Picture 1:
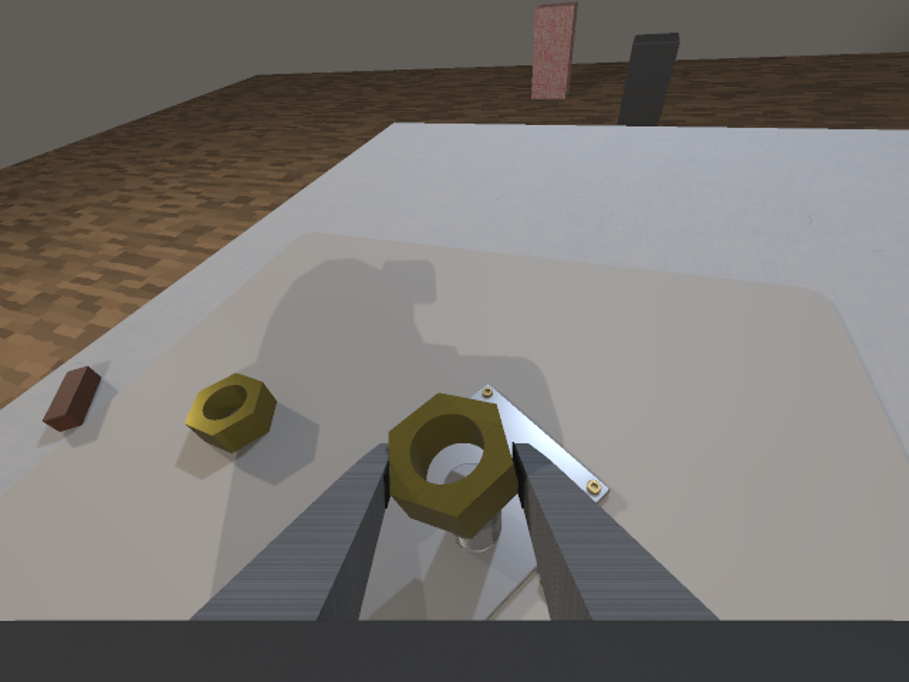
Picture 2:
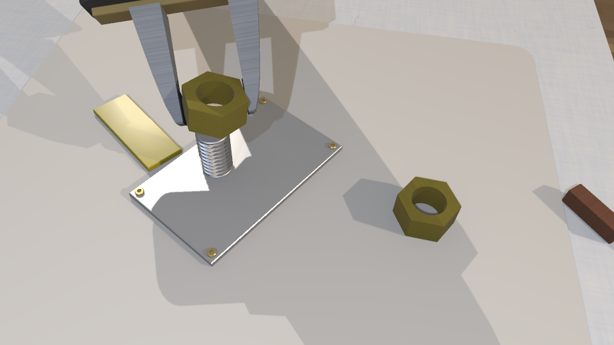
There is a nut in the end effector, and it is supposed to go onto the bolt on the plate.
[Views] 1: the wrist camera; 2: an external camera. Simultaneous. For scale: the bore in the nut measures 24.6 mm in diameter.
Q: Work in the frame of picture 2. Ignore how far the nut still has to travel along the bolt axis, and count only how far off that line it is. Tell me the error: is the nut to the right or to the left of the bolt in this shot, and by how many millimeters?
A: To the right, 3.0 millimeters

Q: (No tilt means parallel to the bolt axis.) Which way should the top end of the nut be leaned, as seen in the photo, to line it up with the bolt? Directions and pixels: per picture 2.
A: Left

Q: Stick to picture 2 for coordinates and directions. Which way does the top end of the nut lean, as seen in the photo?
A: Right
